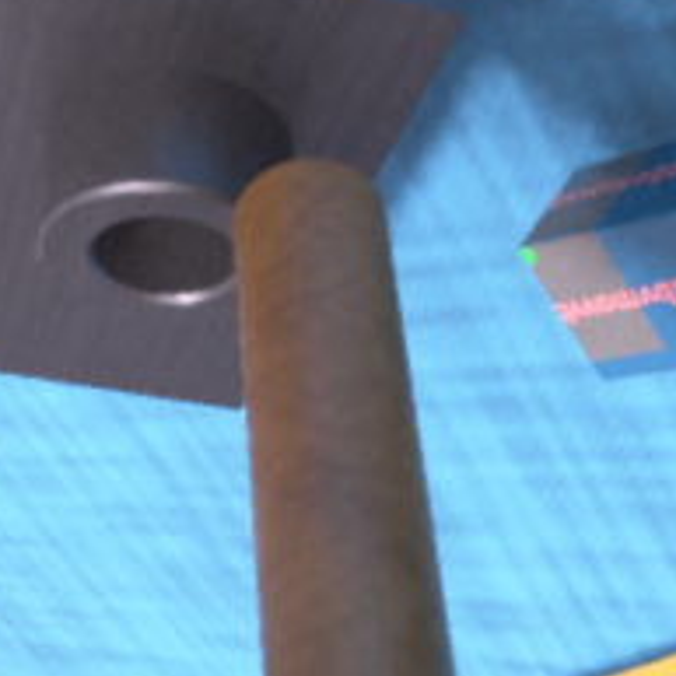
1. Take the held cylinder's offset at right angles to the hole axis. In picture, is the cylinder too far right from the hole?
Yes
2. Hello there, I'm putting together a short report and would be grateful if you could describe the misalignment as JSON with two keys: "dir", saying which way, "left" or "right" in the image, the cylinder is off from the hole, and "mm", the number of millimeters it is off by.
{"dir": "right", "mm": 10.5}
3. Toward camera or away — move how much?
9.9 mm away from the camera.
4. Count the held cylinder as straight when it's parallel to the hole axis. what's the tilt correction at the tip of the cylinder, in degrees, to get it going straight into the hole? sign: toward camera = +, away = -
+20°
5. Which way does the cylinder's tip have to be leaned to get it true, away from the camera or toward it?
Toward
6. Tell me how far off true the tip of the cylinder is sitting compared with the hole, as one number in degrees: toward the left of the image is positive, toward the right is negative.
3°
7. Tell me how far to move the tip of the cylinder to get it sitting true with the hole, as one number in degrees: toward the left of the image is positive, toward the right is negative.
-3°
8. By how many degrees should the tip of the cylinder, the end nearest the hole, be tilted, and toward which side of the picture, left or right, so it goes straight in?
3° to the right
